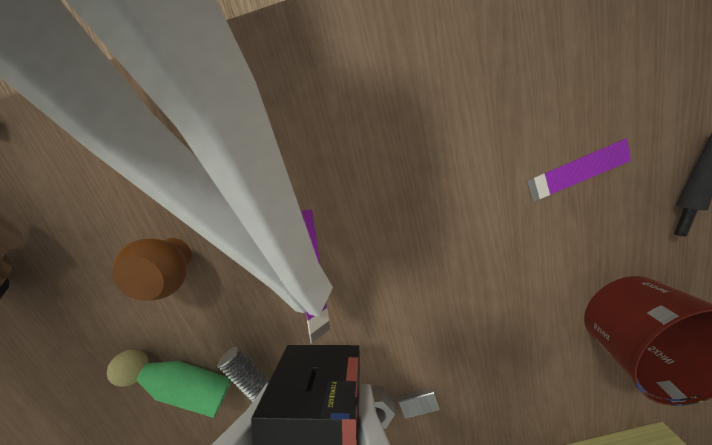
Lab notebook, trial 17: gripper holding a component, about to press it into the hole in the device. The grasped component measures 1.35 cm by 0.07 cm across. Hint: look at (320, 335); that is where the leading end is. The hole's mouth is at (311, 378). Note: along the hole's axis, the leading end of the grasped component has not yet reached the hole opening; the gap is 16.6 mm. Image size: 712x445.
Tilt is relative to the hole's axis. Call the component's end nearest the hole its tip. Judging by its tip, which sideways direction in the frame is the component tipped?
Right
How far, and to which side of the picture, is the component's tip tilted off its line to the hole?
6° to the right
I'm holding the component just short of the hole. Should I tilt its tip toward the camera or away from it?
Away from the camera.
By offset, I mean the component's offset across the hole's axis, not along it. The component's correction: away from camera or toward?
Toward the camera.
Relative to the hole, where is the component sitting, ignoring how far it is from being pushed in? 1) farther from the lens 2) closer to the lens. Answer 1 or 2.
1
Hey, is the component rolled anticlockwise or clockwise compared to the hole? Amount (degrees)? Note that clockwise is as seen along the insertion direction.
28° clockwise
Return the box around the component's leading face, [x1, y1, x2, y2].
[310, 328, 330, 343]
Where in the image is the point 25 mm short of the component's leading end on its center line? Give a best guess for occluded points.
(312, 280)
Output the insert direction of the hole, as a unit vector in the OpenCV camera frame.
[0.02, 0.99, 0.13]
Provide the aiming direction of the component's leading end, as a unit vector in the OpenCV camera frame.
[0.14, 0.99, 0.09]
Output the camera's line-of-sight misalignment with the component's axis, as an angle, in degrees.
65
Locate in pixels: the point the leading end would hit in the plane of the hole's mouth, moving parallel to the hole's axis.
(322, 370)
